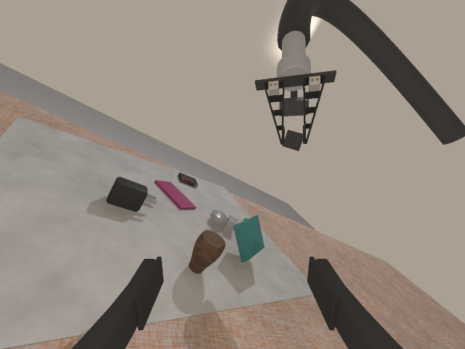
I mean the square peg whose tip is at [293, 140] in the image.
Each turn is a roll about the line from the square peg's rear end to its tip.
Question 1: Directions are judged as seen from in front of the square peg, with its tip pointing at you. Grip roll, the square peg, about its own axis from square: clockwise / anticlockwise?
clockwise
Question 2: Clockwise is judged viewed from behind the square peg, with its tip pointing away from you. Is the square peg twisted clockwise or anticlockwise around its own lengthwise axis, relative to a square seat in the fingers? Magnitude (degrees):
anticlockwise, 19.2°
